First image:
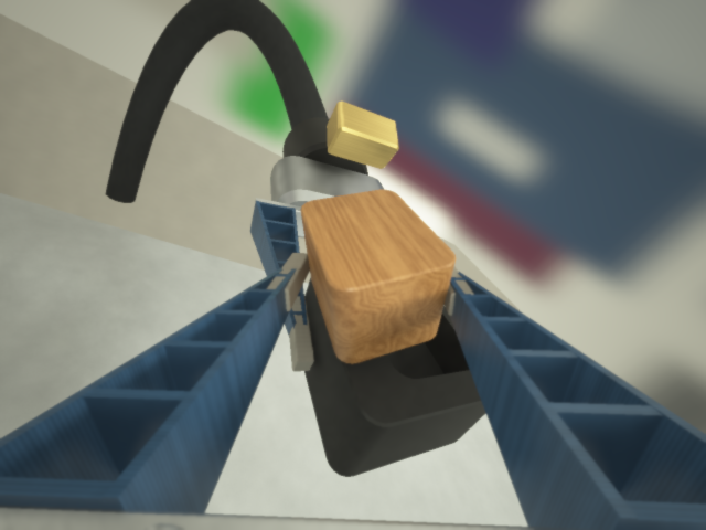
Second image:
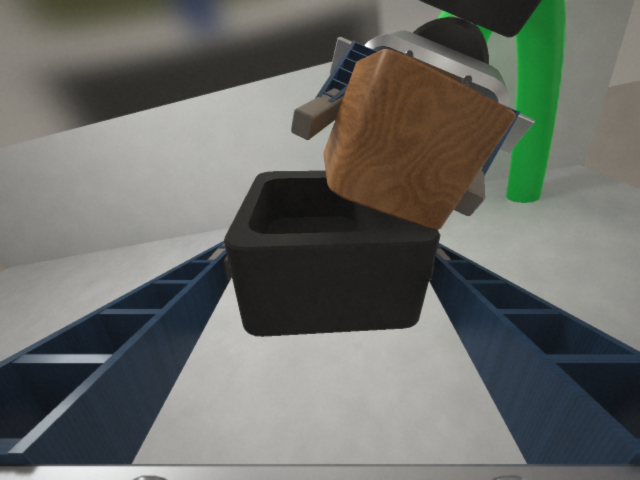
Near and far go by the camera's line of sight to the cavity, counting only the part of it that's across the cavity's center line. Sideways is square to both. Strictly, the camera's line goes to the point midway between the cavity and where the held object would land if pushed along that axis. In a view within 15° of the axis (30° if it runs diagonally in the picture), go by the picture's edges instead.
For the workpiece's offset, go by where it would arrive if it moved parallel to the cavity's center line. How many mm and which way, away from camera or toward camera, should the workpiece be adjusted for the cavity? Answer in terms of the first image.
12.3 mm away from the camera.
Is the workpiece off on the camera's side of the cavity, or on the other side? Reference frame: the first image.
the camera's side
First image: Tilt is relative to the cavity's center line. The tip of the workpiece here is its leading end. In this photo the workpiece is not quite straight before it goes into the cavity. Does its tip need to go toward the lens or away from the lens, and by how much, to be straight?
Toward the lens, 14°
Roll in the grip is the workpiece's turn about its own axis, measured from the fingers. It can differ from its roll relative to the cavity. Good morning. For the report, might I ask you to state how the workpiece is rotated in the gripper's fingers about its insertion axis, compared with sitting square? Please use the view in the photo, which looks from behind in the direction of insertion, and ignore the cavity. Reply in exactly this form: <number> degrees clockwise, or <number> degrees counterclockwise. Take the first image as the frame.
21 degrees counterclockwise
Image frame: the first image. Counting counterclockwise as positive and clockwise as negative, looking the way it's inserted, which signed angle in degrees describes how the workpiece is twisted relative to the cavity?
-2°
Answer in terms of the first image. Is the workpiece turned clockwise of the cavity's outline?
Yes.
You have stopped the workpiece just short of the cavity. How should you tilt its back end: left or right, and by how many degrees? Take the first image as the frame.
Right, 15°
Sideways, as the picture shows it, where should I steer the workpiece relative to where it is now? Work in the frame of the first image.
Further right
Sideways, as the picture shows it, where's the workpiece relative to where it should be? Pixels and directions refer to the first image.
Too far left
